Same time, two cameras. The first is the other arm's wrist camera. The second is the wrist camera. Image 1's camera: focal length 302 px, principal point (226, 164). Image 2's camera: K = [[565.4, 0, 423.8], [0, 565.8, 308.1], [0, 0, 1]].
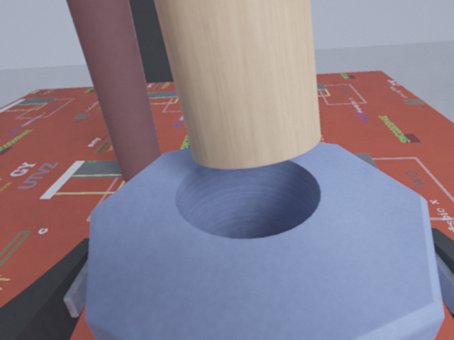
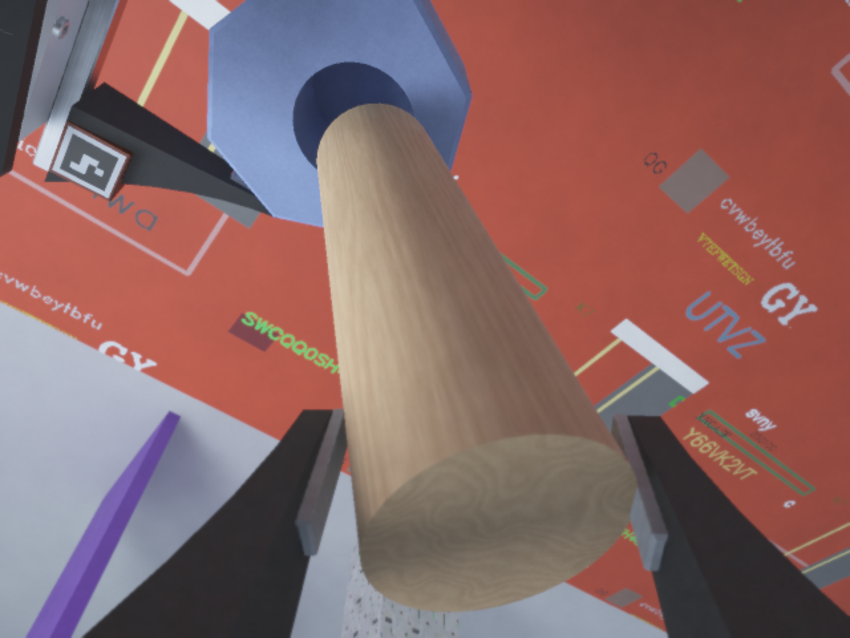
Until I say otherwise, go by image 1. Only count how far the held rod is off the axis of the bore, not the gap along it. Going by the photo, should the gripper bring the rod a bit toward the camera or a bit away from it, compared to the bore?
A bit toward the camera, 9 mm.
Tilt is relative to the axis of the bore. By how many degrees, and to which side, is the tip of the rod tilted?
7° to the right
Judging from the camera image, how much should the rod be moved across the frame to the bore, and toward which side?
2 mm toward the left
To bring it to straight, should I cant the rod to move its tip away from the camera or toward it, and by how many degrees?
Tip away from the camera, 8°
